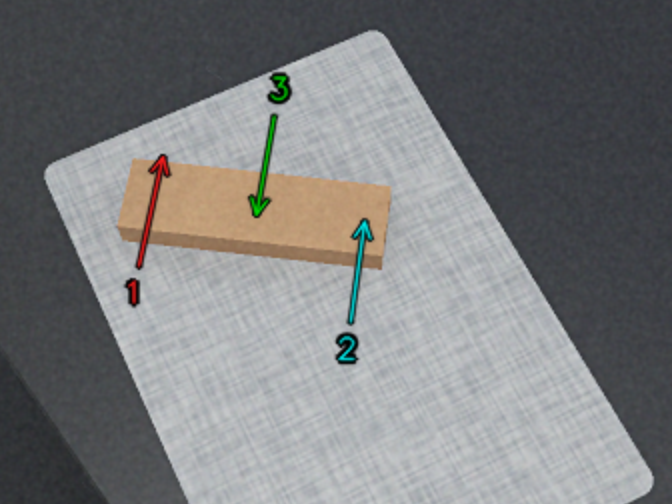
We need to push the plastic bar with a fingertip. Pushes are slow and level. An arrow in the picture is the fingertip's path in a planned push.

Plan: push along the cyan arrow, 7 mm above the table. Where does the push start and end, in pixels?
From (350, 322) to (364, 222)

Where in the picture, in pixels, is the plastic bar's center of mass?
(256, 213)

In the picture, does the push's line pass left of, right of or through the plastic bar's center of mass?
Right of it

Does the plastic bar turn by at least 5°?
Yes
